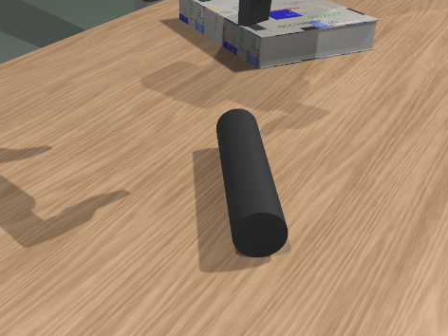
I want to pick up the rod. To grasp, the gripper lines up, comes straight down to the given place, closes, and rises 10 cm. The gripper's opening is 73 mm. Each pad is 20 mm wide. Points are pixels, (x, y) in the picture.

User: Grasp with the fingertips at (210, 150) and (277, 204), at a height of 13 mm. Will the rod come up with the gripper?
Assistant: No
